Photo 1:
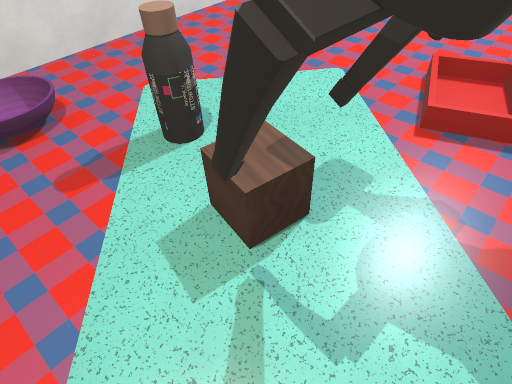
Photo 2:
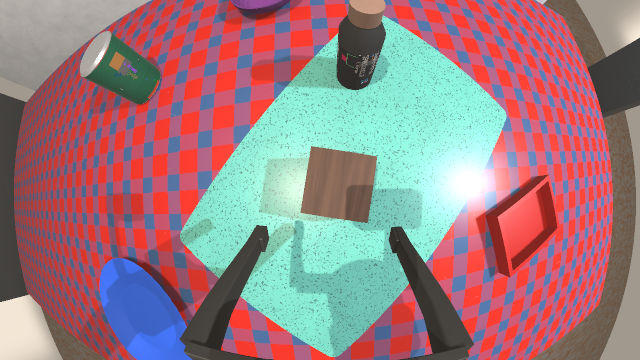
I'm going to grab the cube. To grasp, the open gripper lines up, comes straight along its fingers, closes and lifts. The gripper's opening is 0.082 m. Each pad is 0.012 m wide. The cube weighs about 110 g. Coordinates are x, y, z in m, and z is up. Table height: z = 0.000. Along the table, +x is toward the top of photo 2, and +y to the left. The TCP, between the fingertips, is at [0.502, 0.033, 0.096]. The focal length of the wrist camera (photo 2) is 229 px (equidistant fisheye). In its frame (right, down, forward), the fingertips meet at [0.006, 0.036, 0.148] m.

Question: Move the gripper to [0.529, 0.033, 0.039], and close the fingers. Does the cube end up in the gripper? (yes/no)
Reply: yes

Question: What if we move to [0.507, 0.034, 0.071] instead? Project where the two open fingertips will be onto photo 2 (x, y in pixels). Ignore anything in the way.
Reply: [275, 220] and [380, 220]

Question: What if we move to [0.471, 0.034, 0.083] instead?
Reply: [272, 269] and [382, 271]

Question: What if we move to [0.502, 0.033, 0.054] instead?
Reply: [281, 224] and [377, 225]

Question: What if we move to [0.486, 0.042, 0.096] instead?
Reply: [256, 253] and [376, 256]

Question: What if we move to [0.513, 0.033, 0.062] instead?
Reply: [279, 212] and [379, 213]

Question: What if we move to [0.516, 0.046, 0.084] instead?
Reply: [256, 210] and [368, 212]

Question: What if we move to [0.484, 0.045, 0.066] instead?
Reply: [264, 247] and [365, 249]

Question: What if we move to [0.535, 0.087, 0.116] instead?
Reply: [184, 180] and [305, 181]
